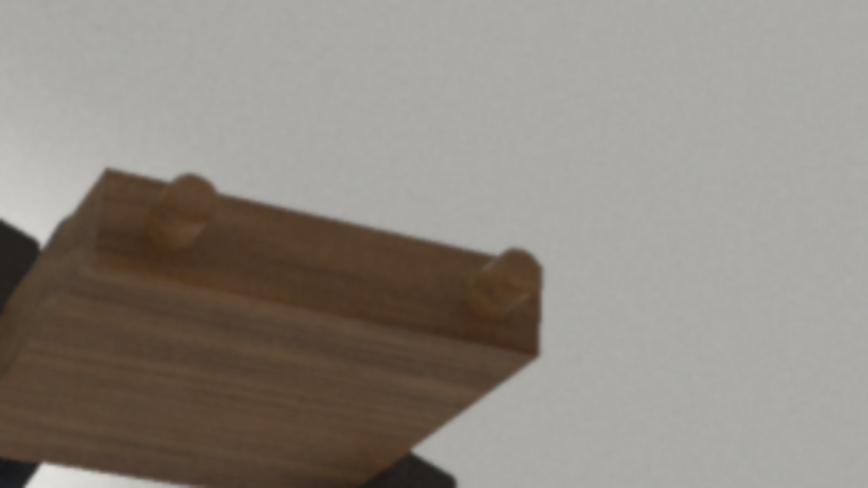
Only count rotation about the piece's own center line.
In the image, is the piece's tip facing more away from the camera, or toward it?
Toward

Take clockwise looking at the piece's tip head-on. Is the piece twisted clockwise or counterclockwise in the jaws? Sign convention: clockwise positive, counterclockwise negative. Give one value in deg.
-19

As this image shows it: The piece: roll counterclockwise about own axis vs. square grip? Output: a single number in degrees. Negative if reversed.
+19
